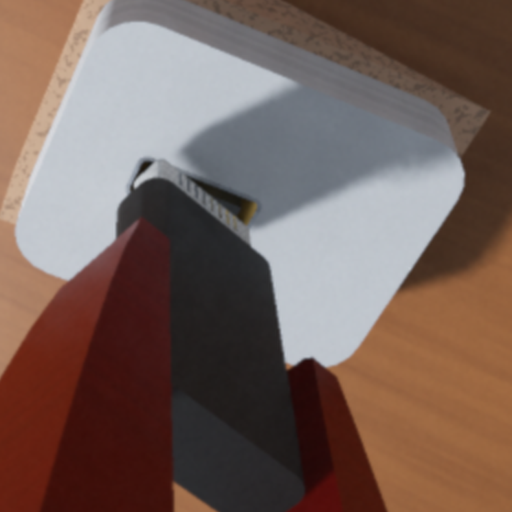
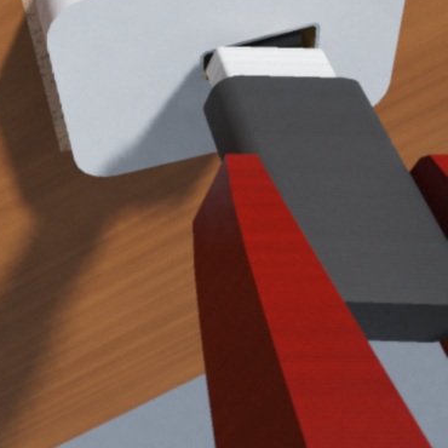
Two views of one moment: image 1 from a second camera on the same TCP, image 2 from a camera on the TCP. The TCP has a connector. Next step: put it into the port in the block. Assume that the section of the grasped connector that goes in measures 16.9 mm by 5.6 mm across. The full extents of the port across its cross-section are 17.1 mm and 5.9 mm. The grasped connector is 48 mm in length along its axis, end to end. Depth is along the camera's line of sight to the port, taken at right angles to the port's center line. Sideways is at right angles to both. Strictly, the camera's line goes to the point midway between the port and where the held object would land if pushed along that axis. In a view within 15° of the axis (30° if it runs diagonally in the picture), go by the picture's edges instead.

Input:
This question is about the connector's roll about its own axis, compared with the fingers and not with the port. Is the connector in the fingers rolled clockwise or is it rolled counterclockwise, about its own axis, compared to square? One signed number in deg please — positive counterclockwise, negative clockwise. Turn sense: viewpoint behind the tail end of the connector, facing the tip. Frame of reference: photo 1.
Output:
0

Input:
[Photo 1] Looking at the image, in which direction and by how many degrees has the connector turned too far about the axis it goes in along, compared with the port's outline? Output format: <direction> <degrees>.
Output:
clockwise 20

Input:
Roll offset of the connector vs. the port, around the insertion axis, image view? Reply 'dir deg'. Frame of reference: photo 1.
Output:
cw 20

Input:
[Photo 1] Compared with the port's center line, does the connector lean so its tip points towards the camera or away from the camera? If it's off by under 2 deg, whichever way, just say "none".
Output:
none

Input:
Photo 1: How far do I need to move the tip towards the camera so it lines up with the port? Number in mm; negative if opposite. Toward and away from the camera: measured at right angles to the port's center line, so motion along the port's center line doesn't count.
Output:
0

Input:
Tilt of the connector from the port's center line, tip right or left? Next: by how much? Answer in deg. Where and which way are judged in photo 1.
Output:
4 deg left
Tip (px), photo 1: [192, 206]
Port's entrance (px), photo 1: [193, 197]
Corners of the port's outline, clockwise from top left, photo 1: [143, 158], [259, 203], [241, 236], [127, 192]
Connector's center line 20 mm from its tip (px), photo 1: [197, 292]
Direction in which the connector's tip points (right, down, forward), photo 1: [0.02, -0.51, 0.86]
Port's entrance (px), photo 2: [258, 53]
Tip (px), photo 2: [262, 60]
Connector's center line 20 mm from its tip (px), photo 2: [303, 151]
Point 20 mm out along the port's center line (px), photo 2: [306, 137]
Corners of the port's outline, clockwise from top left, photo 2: [202, 54], [316, 24], [314, 52], [204, 80]
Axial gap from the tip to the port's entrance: 2 mm
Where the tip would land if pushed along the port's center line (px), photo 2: [258, 53]
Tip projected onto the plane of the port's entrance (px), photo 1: [193, 198]

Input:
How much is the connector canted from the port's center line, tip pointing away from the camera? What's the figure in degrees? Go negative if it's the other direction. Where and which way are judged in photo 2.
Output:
-1
